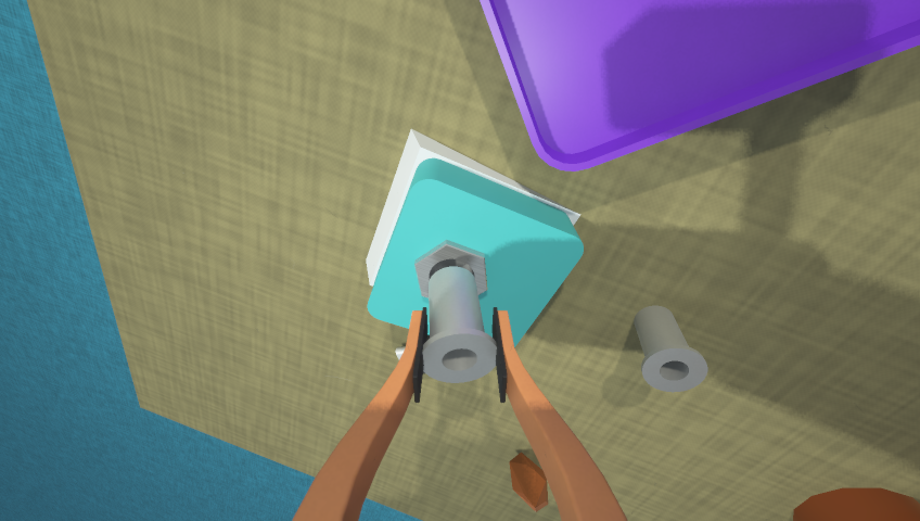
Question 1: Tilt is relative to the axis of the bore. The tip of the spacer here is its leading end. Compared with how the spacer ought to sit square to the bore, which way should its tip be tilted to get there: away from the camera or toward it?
Away from the camera
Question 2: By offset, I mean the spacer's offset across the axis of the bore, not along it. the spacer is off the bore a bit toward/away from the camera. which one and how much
toward, 4.3 mm
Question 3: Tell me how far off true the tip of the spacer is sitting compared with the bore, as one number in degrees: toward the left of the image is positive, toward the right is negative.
5°
